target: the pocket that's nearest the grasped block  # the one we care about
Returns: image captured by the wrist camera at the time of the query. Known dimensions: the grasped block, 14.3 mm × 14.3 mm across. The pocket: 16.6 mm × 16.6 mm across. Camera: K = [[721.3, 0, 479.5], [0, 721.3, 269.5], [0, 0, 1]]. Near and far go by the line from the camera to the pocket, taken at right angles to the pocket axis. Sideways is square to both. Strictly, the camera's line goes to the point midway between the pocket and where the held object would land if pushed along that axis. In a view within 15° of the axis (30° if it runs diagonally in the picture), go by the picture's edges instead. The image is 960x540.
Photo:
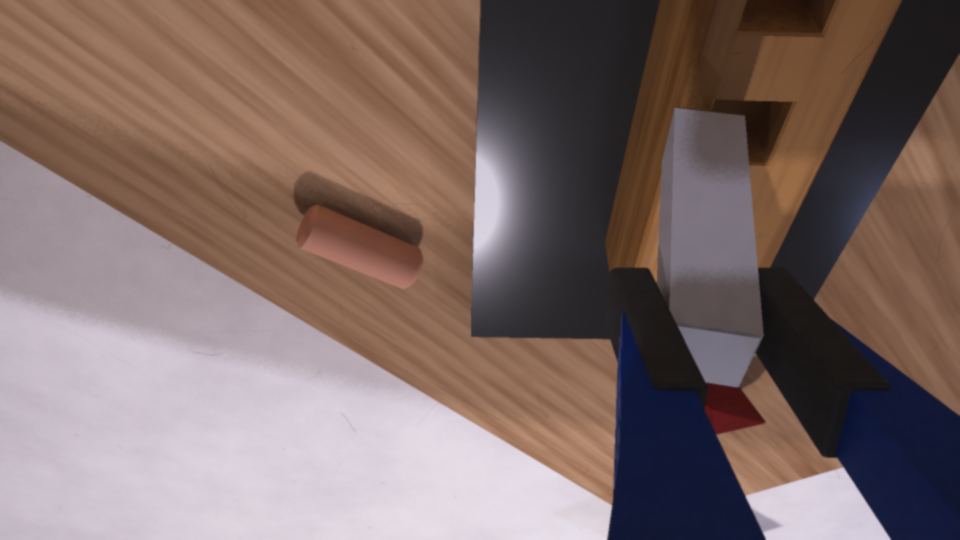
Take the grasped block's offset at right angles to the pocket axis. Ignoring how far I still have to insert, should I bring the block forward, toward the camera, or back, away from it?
I should bring it back.

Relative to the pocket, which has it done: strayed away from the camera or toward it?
toward

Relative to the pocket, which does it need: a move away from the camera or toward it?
away

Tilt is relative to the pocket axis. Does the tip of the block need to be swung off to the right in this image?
No.

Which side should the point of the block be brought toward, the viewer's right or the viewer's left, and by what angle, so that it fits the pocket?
The viewer's left, 9°

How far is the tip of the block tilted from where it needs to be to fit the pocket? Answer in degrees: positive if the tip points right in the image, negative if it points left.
+9°

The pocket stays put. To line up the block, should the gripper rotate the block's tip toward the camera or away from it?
Rotate the tip 6° toward the camera.

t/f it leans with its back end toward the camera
true

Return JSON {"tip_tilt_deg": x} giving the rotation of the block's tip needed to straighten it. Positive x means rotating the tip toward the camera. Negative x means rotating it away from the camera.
{"tip_tilt_deg": 6}

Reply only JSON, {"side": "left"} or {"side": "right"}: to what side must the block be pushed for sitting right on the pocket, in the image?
{"side": "right"}
